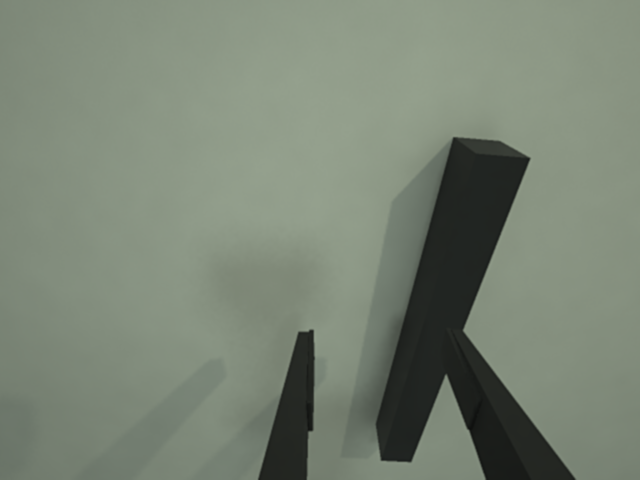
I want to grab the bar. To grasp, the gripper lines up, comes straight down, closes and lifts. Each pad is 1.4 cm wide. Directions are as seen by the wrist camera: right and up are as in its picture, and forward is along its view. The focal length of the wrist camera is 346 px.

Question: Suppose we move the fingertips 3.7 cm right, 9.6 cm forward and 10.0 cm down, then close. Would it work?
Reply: No

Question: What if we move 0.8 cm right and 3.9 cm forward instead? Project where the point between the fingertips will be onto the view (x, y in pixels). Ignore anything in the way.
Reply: (380, 318)

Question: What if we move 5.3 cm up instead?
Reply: (378, 194)

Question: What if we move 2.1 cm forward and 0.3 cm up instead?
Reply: (369, 319)
